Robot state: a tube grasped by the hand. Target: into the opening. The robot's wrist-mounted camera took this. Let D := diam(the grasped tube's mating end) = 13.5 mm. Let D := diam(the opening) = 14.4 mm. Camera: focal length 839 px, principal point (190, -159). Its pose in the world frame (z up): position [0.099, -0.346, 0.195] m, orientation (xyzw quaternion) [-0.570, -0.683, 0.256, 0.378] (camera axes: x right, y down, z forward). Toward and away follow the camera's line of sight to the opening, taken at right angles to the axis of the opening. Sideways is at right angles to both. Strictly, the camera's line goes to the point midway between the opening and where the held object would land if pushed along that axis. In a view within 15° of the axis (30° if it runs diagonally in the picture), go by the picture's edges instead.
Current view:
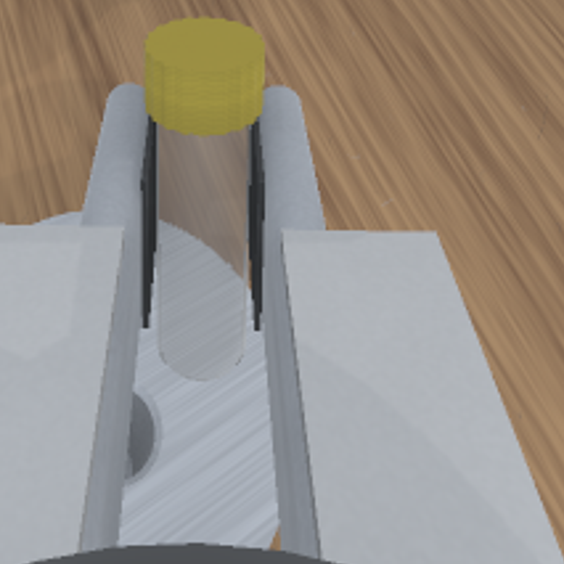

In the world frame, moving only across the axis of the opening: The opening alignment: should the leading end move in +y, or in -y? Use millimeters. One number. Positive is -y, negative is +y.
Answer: 7.3
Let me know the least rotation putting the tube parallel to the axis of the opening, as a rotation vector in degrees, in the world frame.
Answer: [-13, 23, 0]
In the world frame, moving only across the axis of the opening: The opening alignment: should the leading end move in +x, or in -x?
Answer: +x
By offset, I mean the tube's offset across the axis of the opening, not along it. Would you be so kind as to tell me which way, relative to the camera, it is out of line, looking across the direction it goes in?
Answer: Away from the camera
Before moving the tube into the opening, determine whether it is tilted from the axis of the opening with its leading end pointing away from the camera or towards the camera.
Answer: Towards
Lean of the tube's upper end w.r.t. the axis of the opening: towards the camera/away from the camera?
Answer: Away
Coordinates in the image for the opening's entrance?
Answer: (115, 429)
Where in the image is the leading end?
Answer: (201, 347)
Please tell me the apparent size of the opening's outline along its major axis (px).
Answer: 96
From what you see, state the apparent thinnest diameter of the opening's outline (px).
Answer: 81
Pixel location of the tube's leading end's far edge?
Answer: (218, 319)
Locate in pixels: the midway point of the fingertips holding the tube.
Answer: (203, 147)
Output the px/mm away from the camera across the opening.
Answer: 6.4
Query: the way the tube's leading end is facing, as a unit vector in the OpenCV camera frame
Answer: [-0.01, 0.97, 0.23]
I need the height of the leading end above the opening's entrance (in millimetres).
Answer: 33.5
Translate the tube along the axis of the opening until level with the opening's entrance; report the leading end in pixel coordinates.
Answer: (157, 429)
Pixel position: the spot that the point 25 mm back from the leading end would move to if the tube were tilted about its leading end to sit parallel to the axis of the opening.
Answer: (244, 267)
